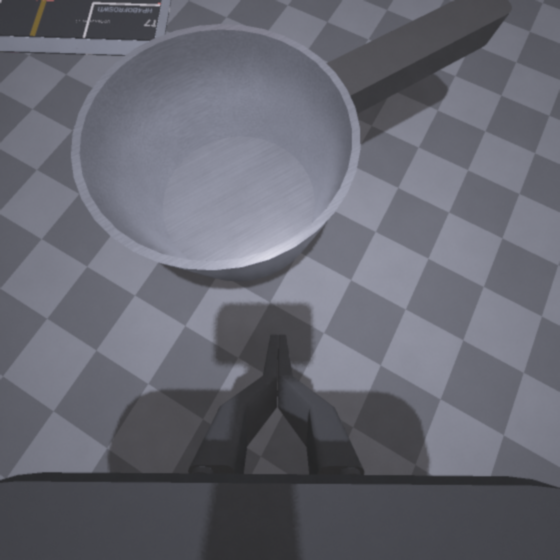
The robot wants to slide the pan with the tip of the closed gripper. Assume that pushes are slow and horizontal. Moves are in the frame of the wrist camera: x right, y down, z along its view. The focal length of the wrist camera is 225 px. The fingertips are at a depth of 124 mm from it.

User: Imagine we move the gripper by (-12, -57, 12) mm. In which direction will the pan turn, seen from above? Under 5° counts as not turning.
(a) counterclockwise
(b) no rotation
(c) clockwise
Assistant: b

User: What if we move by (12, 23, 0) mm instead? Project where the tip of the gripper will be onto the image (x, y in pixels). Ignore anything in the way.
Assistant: (299, 391)

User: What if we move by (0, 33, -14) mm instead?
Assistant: (277, 426)
